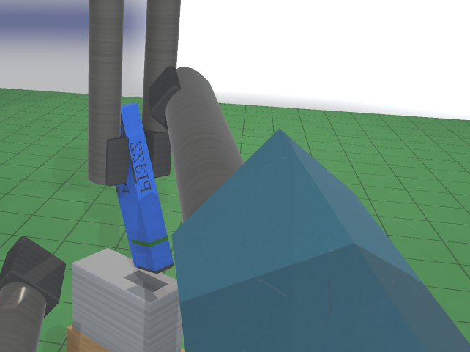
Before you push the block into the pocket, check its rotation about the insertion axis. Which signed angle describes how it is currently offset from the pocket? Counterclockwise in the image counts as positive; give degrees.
-14°
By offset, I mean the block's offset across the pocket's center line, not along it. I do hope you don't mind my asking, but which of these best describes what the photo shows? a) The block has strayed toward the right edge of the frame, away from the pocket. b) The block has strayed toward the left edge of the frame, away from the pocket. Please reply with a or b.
a
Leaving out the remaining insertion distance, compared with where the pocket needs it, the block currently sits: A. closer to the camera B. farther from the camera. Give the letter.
A
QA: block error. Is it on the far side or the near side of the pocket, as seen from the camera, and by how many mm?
Near side, 4 mm
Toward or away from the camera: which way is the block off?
Toward the camera
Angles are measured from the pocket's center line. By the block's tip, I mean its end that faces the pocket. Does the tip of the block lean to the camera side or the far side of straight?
It leans to the camera side, by 9°.
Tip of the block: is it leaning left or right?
Right.
